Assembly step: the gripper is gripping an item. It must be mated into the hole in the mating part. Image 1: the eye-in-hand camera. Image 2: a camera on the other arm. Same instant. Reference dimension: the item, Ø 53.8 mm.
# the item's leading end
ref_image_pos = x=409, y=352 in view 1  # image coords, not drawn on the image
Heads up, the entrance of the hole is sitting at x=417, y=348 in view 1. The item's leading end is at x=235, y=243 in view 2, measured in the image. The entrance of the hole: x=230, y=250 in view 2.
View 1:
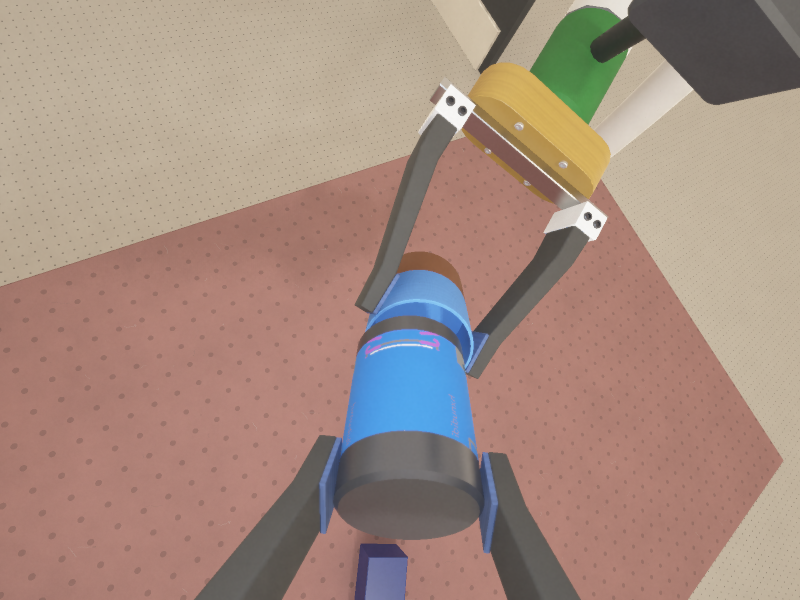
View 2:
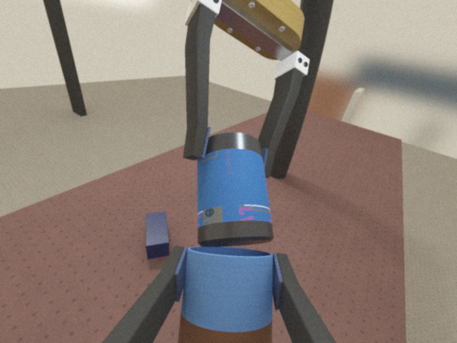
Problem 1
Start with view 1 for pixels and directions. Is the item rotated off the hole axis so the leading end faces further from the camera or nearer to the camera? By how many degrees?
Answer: 10° nearer
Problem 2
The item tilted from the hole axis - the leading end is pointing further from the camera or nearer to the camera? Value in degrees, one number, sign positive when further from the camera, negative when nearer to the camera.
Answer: -10
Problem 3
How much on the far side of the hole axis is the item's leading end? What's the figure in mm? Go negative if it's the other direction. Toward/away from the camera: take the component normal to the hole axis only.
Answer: -0.5
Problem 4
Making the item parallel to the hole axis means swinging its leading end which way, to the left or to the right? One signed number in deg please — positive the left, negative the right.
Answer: -2
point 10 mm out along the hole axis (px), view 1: x=417, y=359
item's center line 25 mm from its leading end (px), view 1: x=409, y=391
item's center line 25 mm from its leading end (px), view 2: x=233, y=209
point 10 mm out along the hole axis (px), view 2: x=230, y=235
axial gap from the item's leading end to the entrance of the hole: 4.6 mm
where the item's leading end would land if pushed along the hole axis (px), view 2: x=235, y=250
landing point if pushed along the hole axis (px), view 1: x=409, y=347
